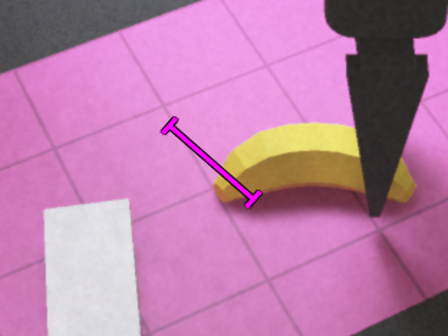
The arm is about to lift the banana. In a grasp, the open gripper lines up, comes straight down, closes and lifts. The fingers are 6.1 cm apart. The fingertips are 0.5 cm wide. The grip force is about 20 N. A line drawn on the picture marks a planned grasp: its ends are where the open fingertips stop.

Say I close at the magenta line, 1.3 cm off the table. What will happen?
A finger catches its edge, and pushes it aside.
